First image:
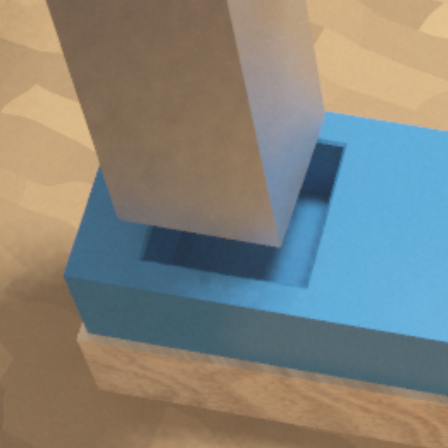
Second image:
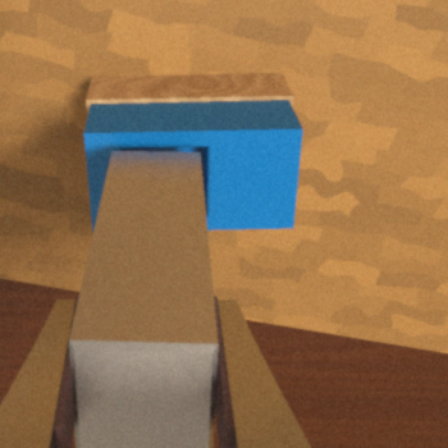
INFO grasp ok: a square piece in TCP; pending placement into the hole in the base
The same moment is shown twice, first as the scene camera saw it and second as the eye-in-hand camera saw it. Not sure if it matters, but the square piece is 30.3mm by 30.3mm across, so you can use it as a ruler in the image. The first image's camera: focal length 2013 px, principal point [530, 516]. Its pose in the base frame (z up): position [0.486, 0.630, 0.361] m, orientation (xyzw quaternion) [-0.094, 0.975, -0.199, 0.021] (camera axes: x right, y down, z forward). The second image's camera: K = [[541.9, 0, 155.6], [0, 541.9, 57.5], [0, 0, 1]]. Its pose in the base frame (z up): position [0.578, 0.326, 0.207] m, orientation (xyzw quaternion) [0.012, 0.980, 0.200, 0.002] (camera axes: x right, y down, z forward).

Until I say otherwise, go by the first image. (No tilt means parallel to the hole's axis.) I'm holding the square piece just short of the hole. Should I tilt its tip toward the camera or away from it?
Away from the camera.
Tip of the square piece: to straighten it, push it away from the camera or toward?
Away
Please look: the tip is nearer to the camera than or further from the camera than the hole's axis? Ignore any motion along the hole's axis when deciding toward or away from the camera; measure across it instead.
further
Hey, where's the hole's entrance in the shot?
[244, 200]
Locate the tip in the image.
[224, 171]
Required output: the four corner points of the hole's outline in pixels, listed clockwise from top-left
[185, 119], [343, 145], [305, 285], [141, 257]
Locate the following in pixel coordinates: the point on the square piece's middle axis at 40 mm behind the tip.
[187, 19]
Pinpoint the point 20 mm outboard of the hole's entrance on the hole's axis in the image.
[228, 139]
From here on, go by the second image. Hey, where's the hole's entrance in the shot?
[165, 183]
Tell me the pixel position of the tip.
[156, 188]
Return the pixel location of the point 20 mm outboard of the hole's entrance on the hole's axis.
[167, 220]
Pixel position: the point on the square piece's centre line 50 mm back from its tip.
[150, 290]
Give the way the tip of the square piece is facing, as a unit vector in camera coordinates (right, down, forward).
[0.03, -0.32, 0.95]
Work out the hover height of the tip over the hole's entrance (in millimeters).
5 mm
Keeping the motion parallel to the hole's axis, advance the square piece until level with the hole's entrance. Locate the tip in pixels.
[156, 178]
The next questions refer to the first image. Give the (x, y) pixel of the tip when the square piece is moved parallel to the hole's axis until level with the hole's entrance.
[228, 187]
